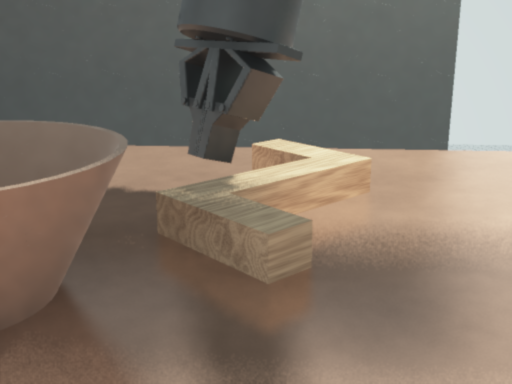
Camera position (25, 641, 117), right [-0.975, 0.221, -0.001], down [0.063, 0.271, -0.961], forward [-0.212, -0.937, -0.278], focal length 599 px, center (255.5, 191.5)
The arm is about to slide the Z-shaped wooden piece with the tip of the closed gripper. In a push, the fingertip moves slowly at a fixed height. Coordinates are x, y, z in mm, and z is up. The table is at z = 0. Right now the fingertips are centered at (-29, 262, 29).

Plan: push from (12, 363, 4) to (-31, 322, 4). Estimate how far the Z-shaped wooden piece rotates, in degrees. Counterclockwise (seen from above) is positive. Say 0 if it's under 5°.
0
